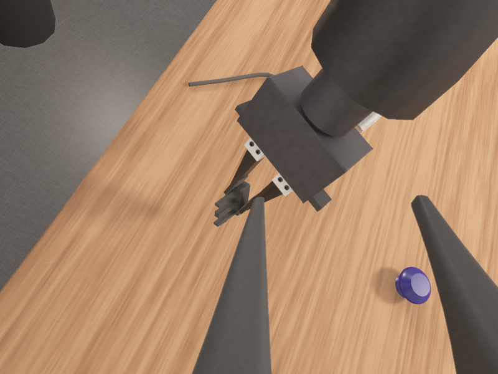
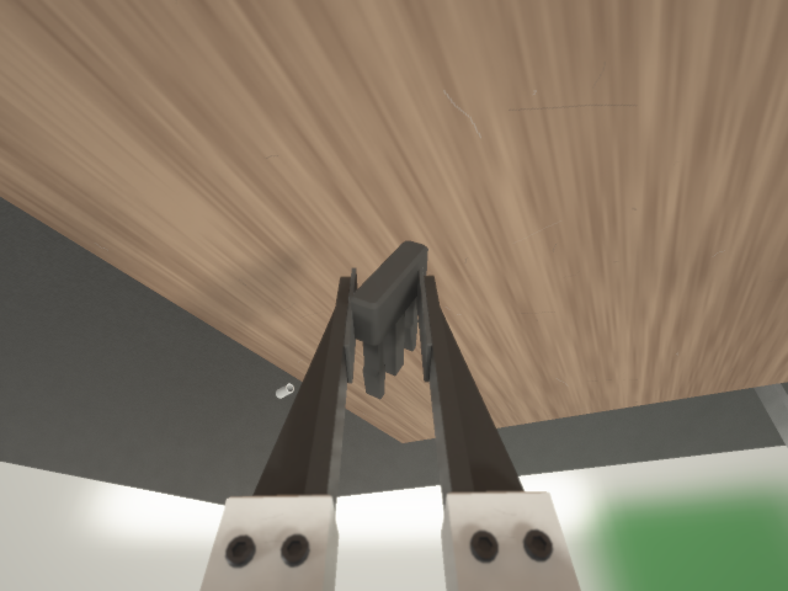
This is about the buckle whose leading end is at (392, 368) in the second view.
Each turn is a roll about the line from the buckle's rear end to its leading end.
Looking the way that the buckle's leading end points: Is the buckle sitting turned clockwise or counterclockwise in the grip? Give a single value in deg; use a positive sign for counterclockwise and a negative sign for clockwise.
-28.8
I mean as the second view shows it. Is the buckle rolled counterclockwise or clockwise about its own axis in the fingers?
clockwise
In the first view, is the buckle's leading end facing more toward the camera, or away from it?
toward
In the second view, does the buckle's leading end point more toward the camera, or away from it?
away
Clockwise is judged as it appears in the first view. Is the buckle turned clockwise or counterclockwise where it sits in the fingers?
counterclockwise
